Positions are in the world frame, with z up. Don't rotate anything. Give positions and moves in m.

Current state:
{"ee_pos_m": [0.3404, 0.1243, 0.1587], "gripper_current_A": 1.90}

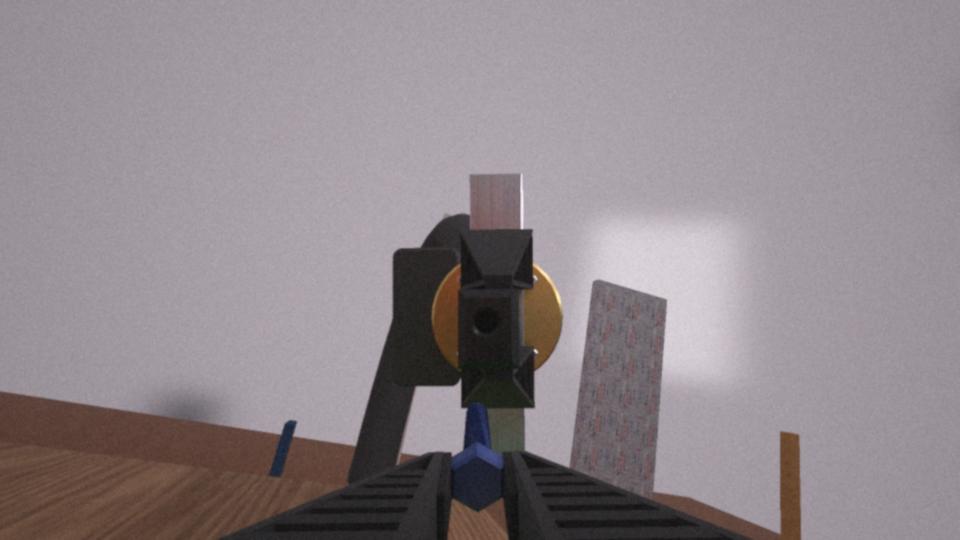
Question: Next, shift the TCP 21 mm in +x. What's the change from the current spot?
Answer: [0.0210, 0.0000, 0.0000]
